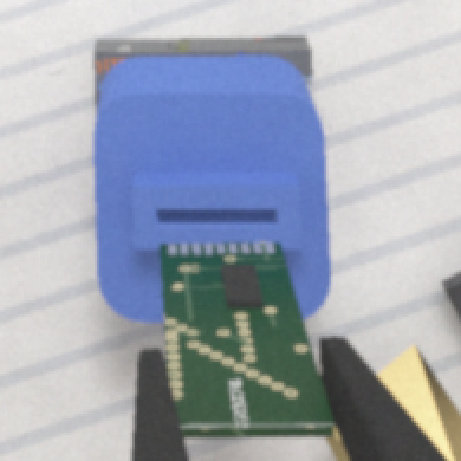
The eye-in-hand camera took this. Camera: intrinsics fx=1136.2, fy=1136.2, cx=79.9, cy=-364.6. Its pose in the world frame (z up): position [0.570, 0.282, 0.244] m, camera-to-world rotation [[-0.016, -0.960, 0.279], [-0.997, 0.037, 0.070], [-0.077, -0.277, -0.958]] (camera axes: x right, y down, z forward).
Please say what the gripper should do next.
It's lined up and straight, so slide it straight in.

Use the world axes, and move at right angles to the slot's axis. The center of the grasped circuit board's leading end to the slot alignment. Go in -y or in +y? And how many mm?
0.0 mm

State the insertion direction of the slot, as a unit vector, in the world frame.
[0.21, 0.00, -0.98]

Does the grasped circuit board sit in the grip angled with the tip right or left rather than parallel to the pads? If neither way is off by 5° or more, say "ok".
right

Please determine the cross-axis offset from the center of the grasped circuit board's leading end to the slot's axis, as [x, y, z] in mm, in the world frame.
[0.3, 0.0, 0.1]
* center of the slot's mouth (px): [216, 217]
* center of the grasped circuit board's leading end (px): [219, 247]
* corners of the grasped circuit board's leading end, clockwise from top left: [159, 243], [280, 241], [280, 251], [159, 253]
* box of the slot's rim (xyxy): [157, 211, 276, 224]
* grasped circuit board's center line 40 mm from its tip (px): [244, 387]
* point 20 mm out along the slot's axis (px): [222, 273]
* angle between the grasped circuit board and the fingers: 7°
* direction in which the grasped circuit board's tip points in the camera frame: [0.04, 0.07, 1.00]
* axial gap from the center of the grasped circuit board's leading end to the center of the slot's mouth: 10.5 mm
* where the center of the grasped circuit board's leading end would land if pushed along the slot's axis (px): [216, 219]
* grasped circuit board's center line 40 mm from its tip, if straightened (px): [235, 387]
